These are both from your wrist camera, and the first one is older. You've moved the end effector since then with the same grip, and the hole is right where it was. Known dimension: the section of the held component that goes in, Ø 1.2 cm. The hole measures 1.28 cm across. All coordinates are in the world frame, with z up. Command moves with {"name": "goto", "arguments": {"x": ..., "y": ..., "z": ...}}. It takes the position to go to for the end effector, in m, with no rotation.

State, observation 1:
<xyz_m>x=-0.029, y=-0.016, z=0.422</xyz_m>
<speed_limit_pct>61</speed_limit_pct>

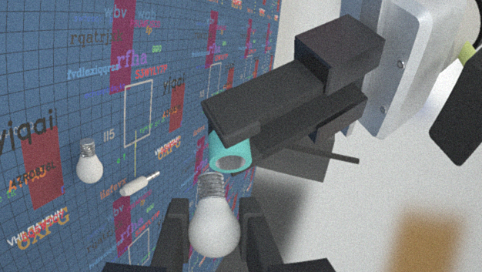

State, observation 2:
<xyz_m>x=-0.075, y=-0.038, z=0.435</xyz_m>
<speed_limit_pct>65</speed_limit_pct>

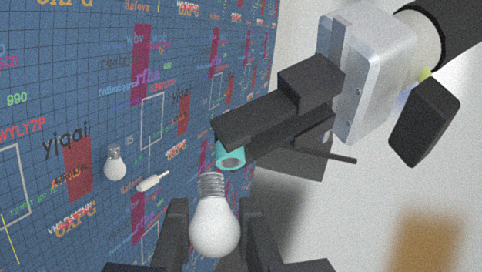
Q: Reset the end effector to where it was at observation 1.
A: {"name": "goto", "arguments": {"x": -0.029, "y": -0.016, "z": 0.422}}
